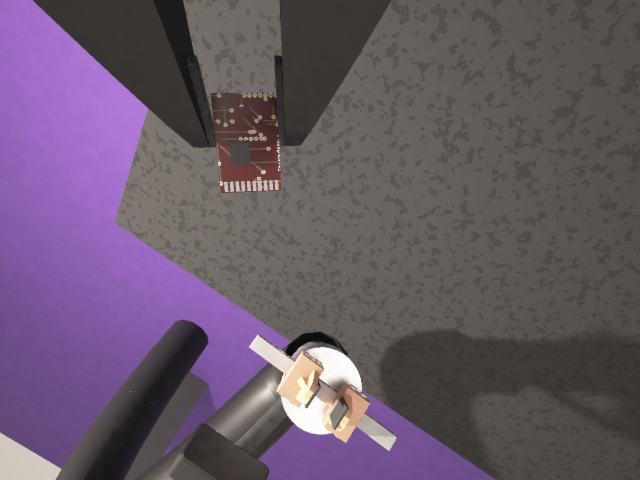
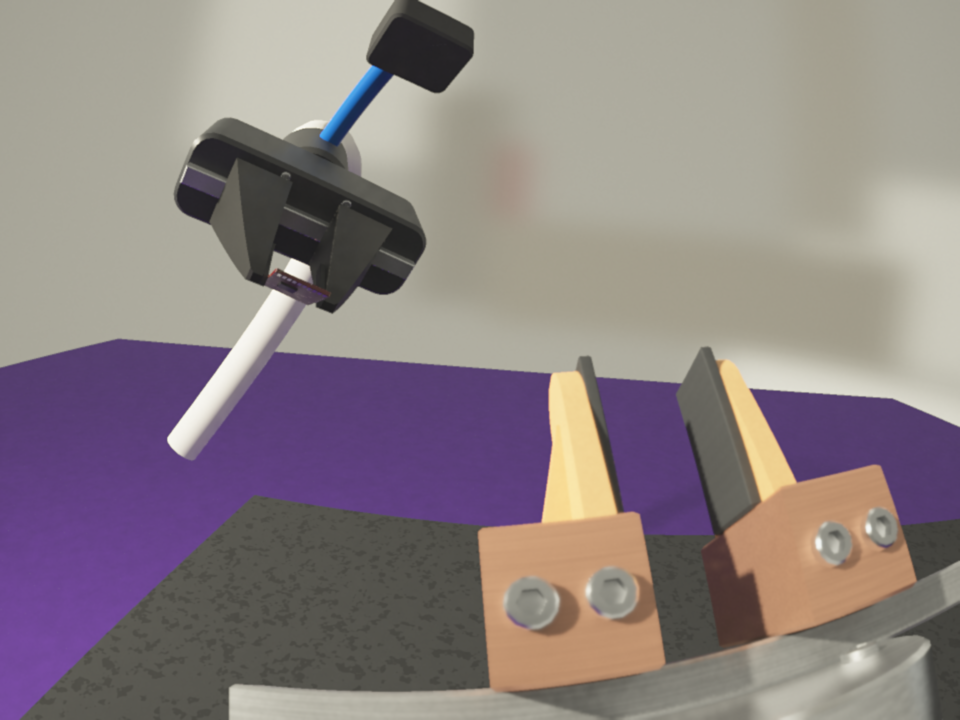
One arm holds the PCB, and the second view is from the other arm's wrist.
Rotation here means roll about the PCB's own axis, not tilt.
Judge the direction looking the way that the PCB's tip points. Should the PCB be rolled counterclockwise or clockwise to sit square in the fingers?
clockwise
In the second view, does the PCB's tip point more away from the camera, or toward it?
toward
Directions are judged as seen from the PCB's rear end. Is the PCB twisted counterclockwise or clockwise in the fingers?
counterclockwise
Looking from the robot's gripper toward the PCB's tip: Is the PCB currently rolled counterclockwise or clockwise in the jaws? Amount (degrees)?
3° counterclockwise
